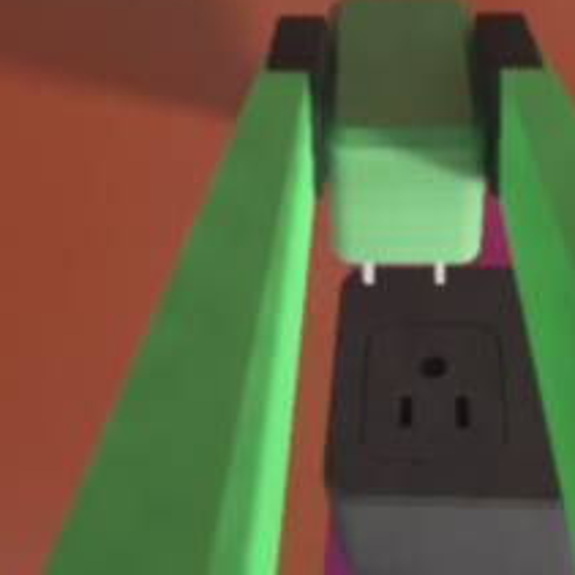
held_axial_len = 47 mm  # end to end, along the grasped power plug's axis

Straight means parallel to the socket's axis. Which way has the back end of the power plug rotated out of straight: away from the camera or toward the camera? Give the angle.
Toward the camera, 4°
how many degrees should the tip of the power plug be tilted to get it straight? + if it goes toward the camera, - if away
+4°
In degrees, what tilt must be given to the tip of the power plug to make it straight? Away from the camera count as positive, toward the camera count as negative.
-4°
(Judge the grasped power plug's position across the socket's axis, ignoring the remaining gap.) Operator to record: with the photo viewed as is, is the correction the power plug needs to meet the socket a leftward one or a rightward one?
Rightward
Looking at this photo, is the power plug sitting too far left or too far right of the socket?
It's sitting too far left.
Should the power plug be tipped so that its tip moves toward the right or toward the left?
Its tip should move toward the right.
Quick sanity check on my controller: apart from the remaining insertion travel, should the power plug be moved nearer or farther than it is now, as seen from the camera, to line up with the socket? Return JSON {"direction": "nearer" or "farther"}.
{"direction": "farther"}
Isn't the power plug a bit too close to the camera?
Yes
